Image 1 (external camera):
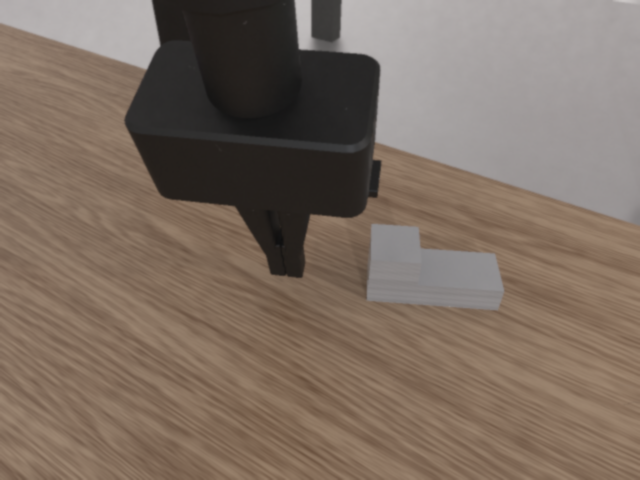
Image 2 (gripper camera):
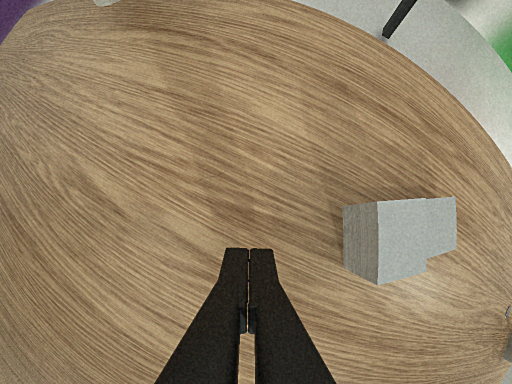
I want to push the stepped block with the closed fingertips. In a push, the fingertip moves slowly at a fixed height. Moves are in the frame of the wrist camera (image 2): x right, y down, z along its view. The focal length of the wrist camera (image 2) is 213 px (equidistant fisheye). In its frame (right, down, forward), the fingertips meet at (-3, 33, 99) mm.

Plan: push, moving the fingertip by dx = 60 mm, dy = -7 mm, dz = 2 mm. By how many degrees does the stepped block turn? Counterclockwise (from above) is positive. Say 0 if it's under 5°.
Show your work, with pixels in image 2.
The push goes from (248, 260) to (363, 241).
In image 2, it goes mostly right.
The center of mass is at (405, 232).
The push's line passes through the center of mass.
Pushing right, through the center of mass, slides it with almost no turn.
Answer: 0
